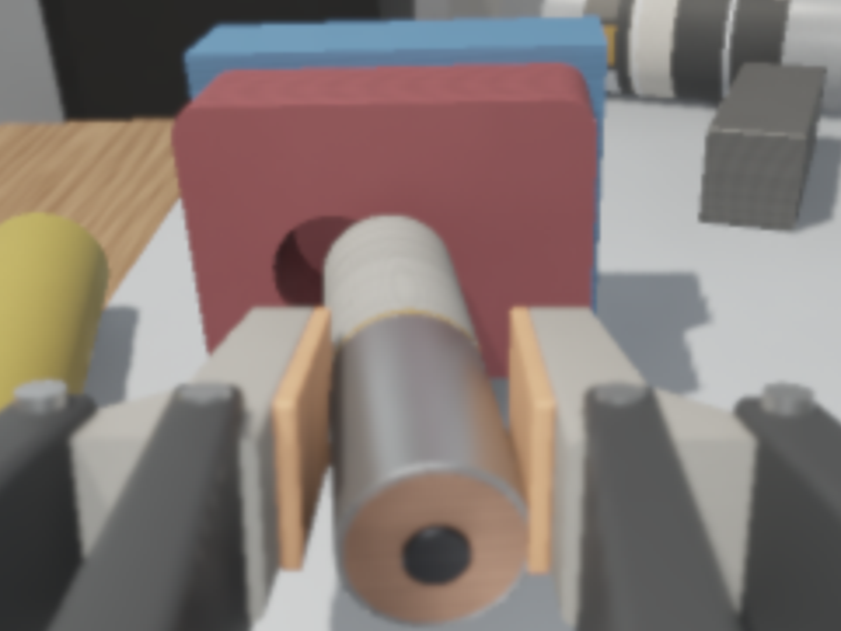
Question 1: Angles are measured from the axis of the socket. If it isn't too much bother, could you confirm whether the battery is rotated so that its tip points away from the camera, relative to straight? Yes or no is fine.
Yes
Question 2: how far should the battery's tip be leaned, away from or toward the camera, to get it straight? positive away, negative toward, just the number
-5°
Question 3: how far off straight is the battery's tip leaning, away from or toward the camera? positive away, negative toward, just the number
+5°
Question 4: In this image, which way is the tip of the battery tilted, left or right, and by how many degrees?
Left, 9 degrees
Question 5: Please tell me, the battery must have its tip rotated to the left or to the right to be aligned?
To the right.
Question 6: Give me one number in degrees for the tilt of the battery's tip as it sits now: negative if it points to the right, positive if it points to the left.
+9°
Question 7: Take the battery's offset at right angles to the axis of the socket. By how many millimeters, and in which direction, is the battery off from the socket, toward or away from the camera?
5 mm toward the camera
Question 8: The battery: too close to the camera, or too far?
Too close
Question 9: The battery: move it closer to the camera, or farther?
Farther
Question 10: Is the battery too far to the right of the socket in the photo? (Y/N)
Y
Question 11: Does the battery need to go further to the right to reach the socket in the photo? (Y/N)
N
